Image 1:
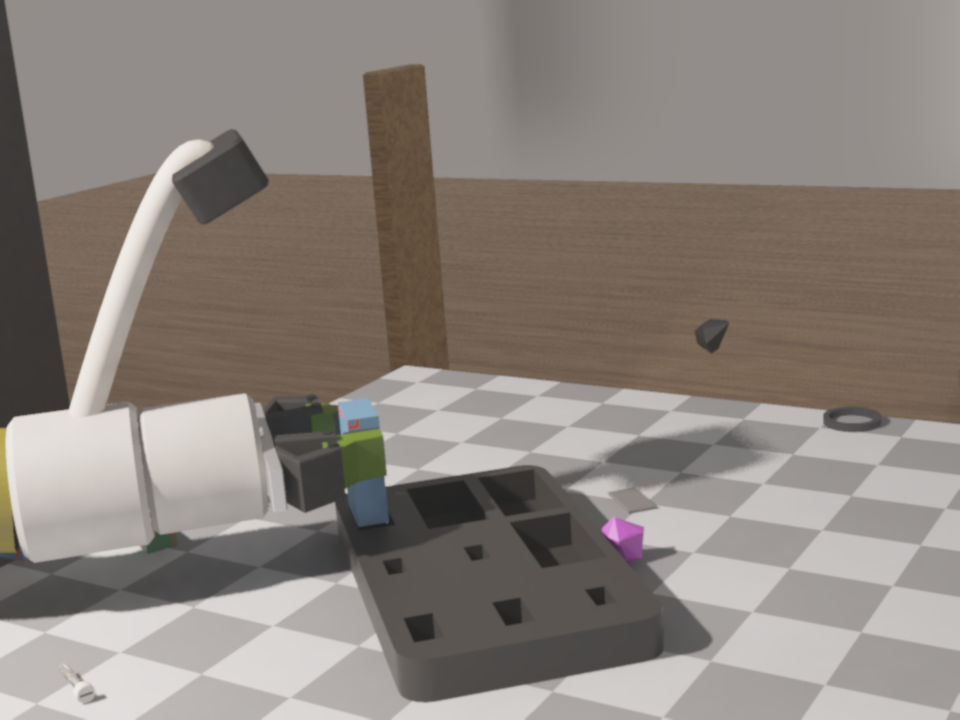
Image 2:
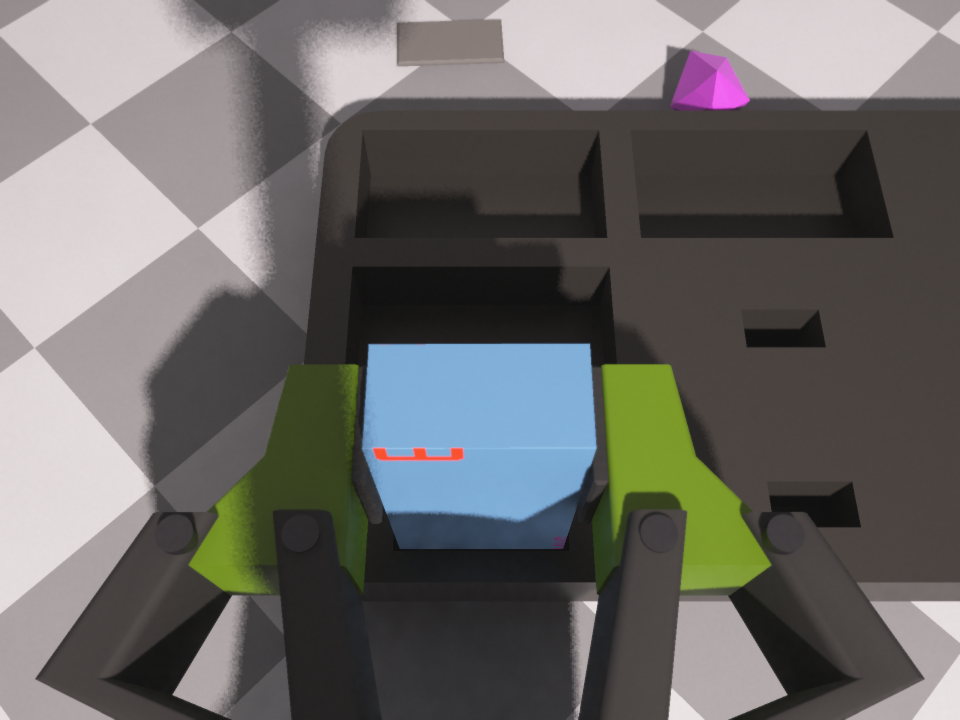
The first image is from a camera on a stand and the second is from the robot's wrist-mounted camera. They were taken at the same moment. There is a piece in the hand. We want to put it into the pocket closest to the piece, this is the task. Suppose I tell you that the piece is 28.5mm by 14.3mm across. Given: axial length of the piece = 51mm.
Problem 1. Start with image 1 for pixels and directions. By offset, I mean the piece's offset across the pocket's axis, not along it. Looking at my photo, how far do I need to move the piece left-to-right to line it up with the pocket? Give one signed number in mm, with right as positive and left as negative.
+1 mm

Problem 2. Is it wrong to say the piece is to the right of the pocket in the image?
Yes
